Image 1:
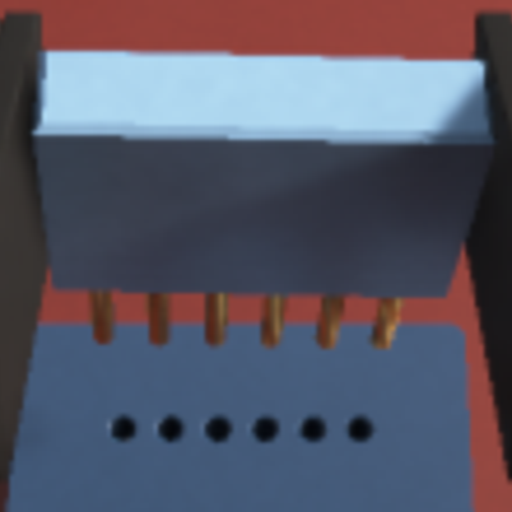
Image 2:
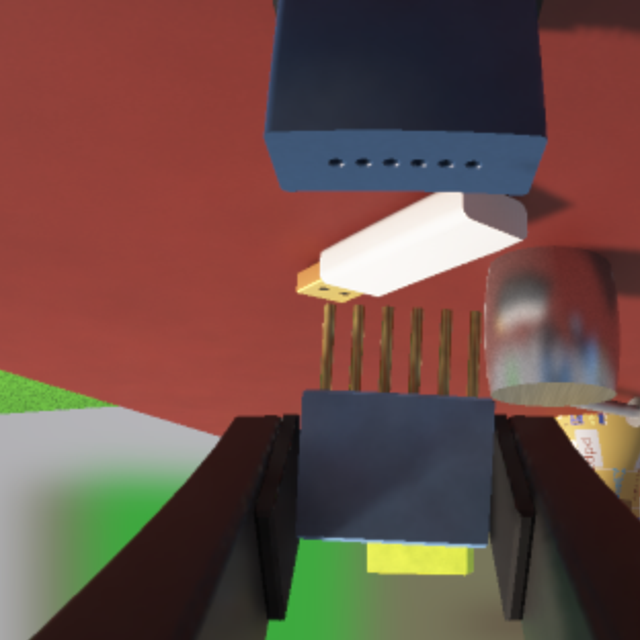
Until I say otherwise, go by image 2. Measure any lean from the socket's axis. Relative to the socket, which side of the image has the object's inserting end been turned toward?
Right
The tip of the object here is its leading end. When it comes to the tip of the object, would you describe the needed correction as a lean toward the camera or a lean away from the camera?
Away
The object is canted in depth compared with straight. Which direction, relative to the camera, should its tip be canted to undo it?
Away from the camera
